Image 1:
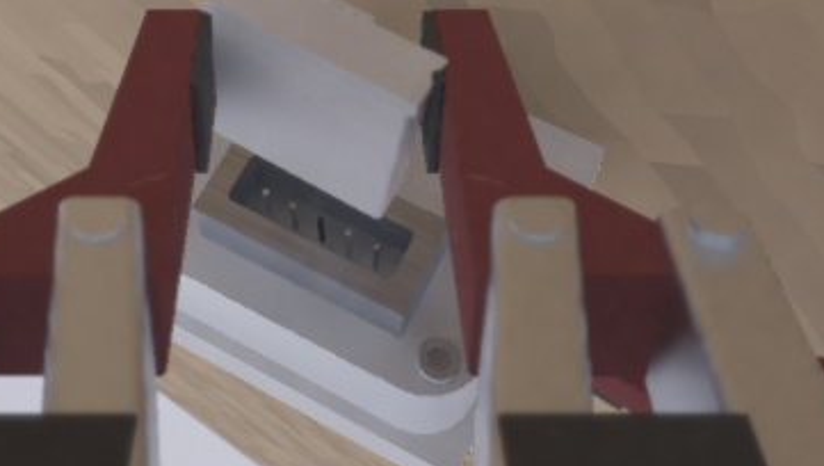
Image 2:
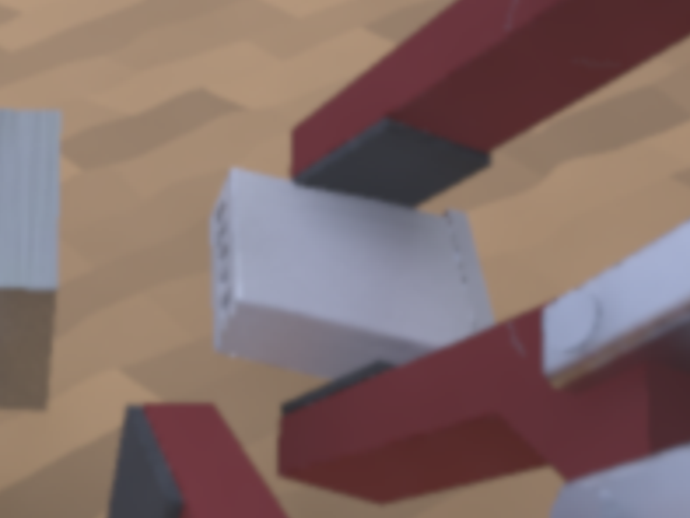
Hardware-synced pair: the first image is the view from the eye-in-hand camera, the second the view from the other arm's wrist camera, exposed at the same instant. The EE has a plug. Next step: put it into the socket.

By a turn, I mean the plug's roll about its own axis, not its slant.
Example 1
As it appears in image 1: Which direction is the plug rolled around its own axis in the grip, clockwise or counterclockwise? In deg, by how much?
30 degrees clockwise
